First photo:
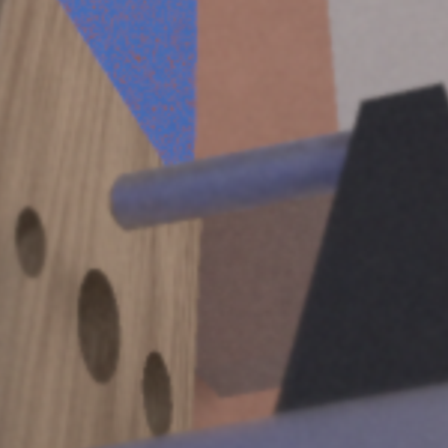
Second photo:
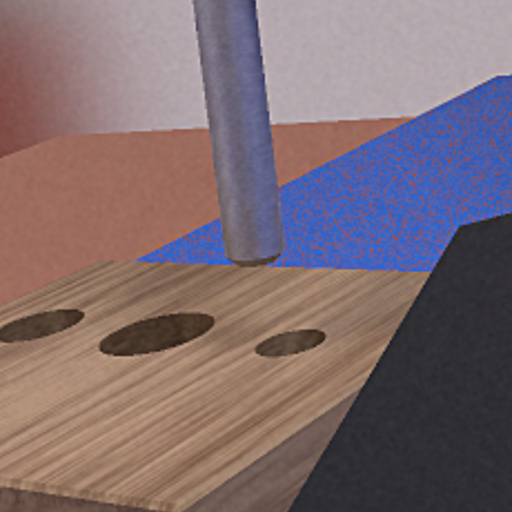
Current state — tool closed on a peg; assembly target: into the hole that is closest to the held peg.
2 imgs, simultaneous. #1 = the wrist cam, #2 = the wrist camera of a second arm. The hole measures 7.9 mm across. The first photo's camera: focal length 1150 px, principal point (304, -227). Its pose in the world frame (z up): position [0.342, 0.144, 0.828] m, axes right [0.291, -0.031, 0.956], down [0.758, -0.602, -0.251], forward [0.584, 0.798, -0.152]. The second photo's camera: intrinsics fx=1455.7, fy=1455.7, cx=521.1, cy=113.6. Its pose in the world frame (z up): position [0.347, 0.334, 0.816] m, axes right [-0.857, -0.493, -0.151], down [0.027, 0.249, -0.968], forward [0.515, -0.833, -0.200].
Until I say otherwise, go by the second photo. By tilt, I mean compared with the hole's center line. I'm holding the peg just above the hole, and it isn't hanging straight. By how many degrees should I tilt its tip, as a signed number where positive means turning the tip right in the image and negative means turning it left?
4°
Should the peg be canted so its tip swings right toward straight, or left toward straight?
Right
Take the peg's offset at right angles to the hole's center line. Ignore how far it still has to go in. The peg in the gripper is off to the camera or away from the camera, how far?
To the camera, 2 mm.
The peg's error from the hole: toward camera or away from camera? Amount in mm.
Toward camera, 2 mm.
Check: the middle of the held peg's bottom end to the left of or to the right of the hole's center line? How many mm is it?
left, 2 mm
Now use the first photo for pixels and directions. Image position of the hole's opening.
(31, 242)
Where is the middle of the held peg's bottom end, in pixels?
(116, 204)
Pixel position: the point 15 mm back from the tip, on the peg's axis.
(236, 181)
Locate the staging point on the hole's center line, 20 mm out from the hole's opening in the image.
(192, 209)
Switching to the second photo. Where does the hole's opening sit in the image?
(290, 342)
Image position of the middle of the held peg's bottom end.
(256, 261)
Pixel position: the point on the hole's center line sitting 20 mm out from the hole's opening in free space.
(256, 168)
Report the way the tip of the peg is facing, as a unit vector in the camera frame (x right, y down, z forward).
[0.09, 0.98, 0.18]
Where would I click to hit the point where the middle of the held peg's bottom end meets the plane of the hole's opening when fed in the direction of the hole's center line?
(274, 352)
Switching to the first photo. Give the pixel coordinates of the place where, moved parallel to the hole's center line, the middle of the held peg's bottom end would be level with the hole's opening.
(34, 221)
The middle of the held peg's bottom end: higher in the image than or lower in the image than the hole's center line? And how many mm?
higher, 2 mm
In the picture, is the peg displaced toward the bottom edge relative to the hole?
No
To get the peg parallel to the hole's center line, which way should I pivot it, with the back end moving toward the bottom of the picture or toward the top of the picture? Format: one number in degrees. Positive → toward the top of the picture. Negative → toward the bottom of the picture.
1
